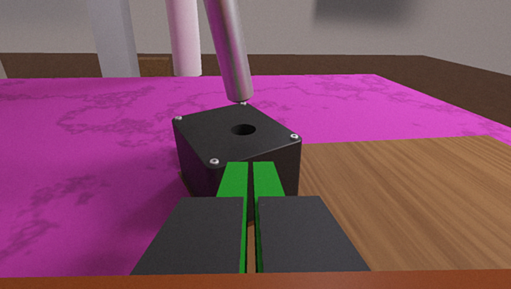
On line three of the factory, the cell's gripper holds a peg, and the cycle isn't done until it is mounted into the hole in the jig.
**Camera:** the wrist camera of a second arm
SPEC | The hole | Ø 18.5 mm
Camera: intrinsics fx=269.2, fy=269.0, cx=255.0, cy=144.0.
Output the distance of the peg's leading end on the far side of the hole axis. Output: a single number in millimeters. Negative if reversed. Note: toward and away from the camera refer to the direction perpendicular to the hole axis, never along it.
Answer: -2.0
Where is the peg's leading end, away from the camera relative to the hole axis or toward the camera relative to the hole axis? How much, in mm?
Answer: Toward, 2.0 mm
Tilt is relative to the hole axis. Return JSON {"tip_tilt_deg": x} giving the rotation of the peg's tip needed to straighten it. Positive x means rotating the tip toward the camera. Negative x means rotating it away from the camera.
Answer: {"tip_tilt_deg": 5}
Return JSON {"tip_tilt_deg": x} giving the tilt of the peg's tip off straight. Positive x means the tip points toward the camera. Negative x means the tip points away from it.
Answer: {"tip_tilt_deg": -5}
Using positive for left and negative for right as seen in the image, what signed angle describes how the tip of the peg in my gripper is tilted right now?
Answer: -9°
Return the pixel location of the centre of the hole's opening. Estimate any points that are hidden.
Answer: [243, 129]
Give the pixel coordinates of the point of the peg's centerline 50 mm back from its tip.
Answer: [223, 17]
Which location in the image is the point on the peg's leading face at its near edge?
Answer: [241, 102]
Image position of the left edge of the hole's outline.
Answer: [230, 130]
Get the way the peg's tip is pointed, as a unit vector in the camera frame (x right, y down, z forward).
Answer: [0.16, 0.80, 0.57]
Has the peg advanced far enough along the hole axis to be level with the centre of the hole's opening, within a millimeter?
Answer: No
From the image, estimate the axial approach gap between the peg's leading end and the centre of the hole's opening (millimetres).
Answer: 24.7 mm
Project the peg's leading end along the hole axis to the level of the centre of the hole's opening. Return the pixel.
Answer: [242, 130]
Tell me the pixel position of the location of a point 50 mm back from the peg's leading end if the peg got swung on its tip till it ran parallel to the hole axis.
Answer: [237, 15]
